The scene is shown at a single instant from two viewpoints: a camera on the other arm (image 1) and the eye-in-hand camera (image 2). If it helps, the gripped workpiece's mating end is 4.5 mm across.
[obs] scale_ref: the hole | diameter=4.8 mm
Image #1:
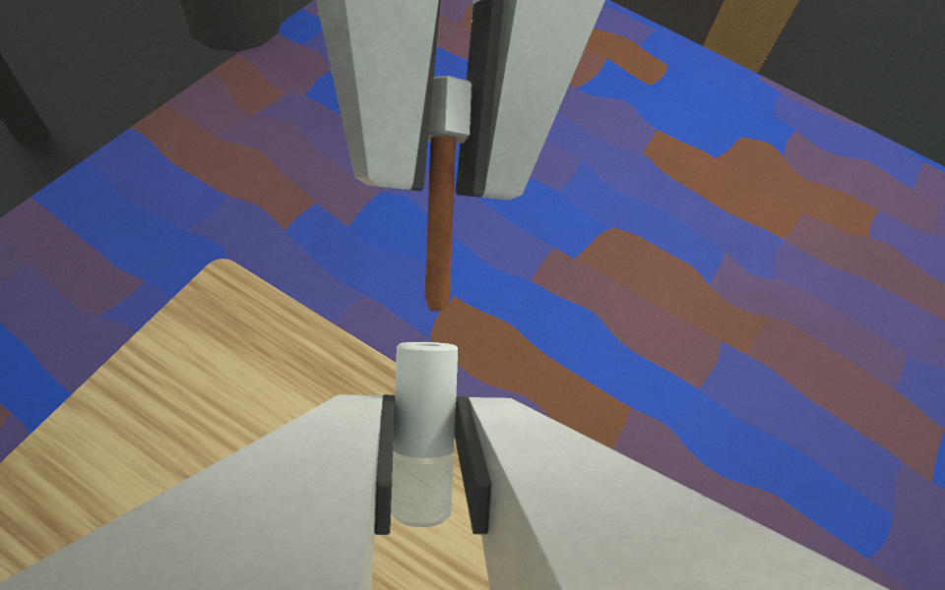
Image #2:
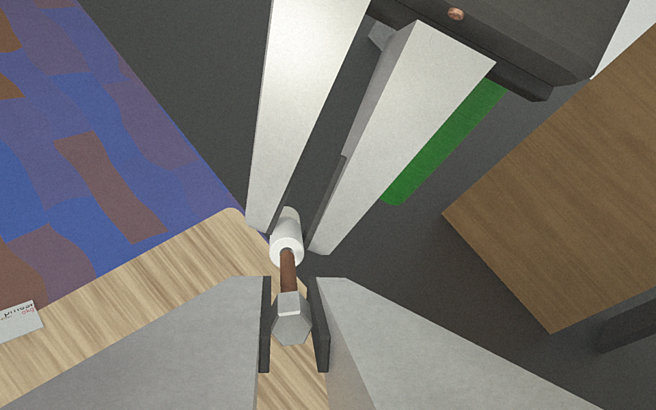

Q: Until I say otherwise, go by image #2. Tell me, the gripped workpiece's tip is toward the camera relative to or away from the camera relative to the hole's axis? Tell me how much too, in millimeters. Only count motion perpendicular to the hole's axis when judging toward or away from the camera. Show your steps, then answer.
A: Image #2: tip at x=286, y=253, hole at x=286, y=253
Image #1: tip at x=436, y=311, hole at x=427, y=344
Let g be the gap along the axis, d the offset away from image #2's camera, and s the offset to the right in image #2
s ≈ 0.0 mm
In image #2 it looks 0.0 mm out along the axis: 0.42 g + 0.91 d = 0.0
In image #1 it looks 6.1 mm out along the axis: 1.0 g + 0.09 d - 0.05 s = 6.1
Solving: g = 6.4 mm, d = -2.9 mm
Final answer: Toward, 2.9 mm
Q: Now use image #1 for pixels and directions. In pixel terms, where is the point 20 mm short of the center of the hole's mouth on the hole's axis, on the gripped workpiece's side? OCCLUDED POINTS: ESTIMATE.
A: x=431, y=235
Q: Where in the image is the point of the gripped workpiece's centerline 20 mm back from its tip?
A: x=441, y=199
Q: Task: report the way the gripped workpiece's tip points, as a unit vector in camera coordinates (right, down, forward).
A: [-0.04, 1.00, 0.02]
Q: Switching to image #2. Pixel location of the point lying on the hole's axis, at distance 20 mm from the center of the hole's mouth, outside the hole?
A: x=288, y=283
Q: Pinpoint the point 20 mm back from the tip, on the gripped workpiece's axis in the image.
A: x=288, y=285
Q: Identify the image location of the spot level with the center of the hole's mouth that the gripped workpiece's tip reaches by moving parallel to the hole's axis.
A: x=286, y=245
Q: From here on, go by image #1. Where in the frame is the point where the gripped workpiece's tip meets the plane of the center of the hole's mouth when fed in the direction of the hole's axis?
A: x=435, y=346
